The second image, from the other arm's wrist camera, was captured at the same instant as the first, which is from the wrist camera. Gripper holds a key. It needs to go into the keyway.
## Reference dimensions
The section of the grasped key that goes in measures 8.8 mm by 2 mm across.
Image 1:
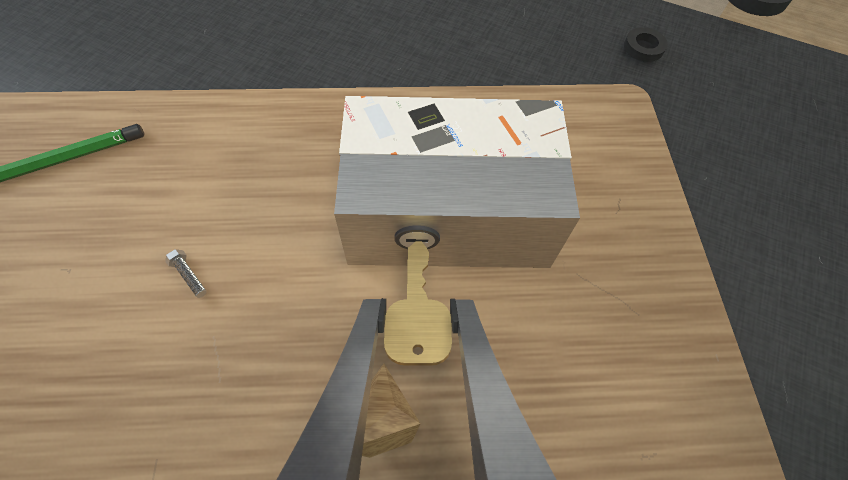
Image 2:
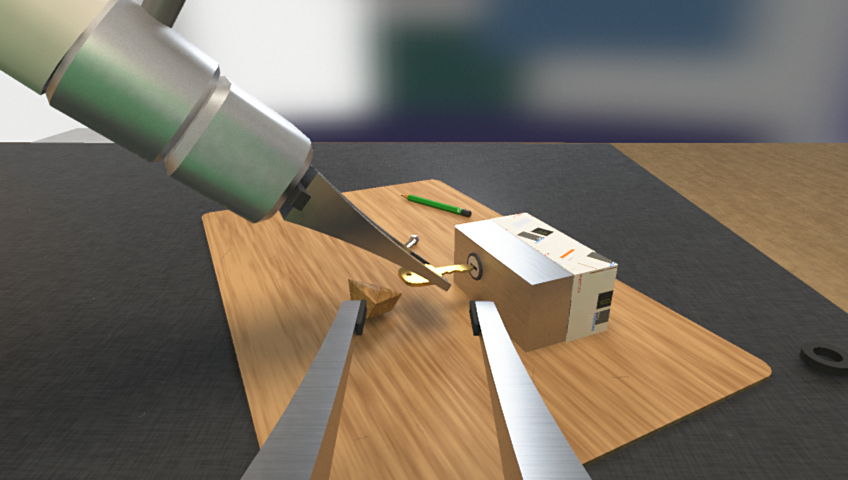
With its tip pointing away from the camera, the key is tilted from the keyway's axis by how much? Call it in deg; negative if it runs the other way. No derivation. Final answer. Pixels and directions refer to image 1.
3.4
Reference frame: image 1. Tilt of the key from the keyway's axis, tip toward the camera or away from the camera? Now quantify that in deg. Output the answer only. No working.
3.4° away
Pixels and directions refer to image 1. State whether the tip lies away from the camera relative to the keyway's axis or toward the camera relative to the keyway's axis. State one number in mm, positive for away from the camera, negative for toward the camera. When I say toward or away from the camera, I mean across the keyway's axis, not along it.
0
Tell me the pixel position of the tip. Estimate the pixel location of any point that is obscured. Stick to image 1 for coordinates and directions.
[418, 242]
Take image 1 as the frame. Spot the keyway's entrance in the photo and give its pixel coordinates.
[417, 240]
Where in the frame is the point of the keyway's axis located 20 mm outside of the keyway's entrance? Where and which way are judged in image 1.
[416, 284]
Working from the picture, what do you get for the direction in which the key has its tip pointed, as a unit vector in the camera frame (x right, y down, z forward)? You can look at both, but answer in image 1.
[0.00, -0.85, 0.53]
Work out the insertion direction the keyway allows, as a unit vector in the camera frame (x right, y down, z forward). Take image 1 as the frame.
[0.01, -0.88, 0.47]
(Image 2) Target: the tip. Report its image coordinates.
[472, 267]
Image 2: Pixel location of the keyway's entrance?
[473, 266]
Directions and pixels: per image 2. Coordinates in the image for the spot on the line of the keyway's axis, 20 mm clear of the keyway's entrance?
[446, 272]
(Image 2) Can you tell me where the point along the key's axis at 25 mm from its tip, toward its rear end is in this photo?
[439, 272]
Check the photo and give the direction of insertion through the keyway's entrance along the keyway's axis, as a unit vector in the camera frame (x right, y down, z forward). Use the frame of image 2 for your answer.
[0.92, -0.16, 0.36]
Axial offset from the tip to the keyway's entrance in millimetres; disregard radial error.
1 mm
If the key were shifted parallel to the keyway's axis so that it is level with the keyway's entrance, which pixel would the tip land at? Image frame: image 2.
[473, 267]
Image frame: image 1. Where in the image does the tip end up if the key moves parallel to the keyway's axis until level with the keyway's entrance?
[418, 240]
